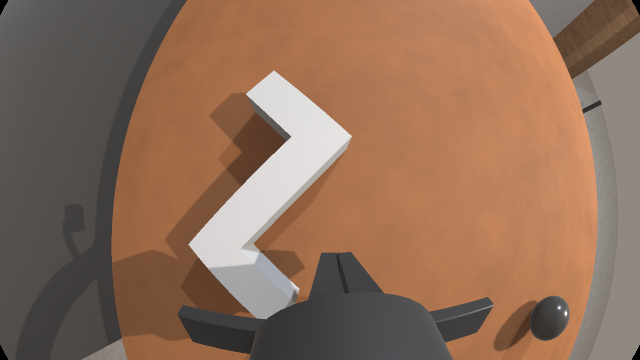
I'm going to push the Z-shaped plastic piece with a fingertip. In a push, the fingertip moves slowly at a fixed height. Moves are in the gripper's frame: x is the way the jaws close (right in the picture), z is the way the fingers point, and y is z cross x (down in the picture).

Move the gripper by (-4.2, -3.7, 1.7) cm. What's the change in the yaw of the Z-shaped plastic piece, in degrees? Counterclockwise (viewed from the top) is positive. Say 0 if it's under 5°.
0

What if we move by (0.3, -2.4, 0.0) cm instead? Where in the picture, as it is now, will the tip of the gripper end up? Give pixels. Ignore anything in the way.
(344, 222)

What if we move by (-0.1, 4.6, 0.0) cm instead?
(330, 316)

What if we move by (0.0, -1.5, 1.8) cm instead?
(334, 222)

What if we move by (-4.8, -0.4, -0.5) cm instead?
(244, 257)

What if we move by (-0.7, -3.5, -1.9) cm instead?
(323, 218)
